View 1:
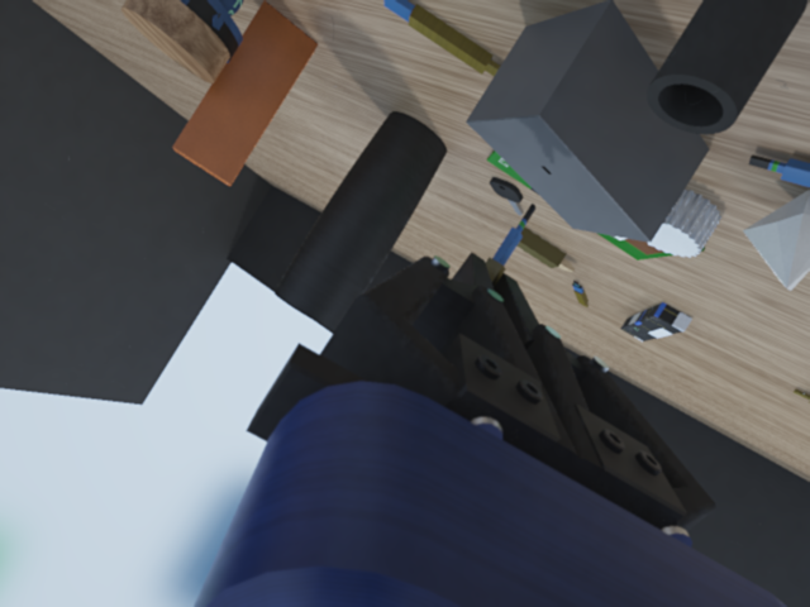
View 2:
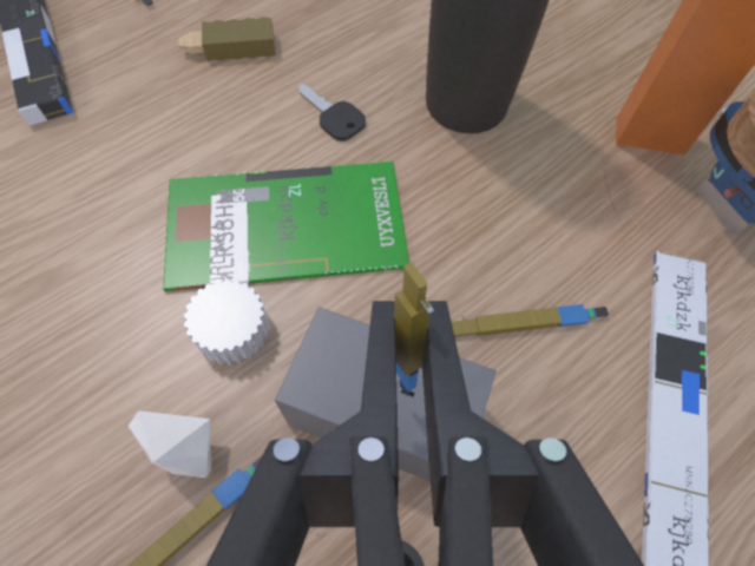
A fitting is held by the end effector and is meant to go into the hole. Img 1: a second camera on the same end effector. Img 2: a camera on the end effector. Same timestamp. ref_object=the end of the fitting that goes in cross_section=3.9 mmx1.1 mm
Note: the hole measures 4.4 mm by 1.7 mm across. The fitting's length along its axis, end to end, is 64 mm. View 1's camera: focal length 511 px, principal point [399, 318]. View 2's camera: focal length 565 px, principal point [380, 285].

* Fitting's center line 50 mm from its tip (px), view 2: [412, 308]
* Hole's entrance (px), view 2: [407, 392]
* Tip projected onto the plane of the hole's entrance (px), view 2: [401, 400]

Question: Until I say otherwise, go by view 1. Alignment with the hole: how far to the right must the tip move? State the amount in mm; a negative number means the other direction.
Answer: -2.5

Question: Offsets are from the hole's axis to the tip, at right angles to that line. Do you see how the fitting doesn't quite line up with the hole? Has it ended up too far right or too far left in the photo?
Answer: It's ended up too far right.

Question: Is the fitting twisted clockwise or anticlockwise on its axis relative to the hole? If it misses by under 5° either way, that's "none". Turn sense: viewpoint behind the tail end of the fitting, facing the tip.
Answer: Clockwise

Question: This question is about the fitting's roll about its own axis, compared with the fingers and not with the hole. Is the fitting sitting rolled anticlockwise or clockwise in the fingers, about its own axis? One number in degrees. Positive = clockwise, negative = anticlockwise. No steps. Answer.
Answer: -31

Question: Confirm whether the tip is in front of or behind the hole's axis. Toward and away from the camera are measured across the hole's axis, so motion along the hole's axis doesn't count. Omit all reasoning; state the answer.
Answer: In front

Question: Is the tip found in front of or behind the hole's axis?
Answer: In front

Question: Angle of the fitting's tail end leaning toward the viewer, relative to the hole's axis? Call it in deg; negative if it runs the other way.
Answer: -5

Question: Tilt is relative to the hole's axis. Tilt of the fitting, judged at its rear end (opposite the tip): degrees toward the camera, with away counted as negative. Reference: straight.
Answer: -5°
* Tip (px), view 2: [404, 389]
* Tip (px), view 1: [534, 205]
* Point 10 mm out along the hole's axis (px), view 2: [410, 383]

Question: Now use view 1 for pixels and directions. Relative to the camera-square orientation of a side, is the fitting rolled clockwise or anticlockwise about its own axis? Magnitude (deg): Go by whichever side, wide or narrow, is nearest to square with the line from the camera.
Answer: Unclear from this view: somewhere between 17° clockwise and 30° anticlockwise. I'd look again from closer, or from another side.
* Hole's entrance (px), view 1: [546, 170]
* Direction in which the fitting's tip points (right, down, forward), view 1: [0.52, -0.85, -0.09]
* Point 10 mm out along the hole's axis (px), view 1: [529, 197]
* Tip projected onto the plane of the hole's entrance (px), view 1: [555, 172]
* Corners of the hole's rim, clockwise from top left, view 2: [402, 387], [415, 392], [413, 397], [400, 392]
